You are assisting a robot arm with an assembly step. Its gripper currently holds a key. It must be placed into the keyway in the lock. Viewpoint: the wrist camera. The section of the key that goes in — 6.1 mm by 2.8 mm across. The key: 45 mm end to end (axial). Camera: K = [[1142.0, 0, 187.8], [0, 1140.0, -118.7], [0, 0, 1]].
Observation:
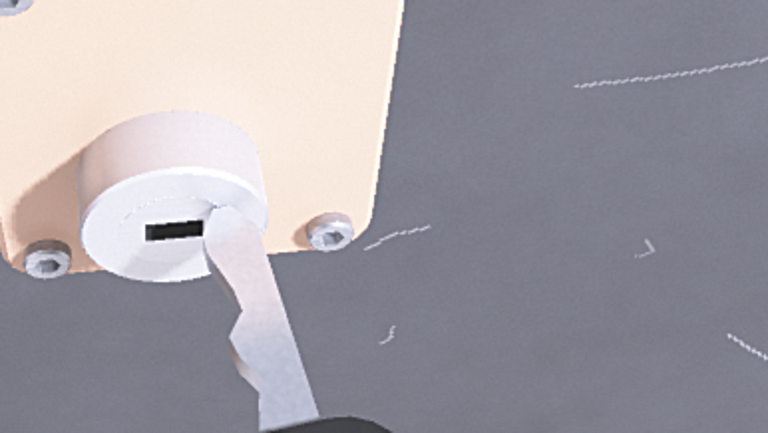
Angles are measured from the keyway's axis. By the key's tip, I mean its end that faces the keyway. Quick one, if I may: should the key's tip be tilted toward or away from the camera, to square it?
Toward

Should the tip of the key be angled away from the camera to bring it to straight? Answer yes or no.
no

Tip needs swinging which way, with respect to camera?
Toward the camera.

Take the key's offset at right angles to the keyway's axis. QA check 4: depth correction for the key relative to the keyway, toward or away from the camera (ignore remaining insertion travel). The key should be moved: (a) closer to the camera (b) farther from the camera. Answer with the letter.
b

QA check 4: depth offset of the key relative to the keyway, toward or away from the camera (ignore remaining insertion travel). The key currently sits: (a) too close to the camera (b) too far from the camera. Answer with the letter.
a

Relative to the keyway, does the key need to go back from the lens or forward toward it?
Back from the lens, 2 mm.

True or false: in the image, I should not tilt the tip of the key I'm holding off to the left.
True

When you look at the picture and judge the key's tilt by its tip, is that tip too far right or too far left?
The tip is too far left.

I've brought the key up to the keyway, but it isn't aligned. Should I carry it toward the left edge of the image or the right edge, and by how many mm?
The left edge, 5 mm
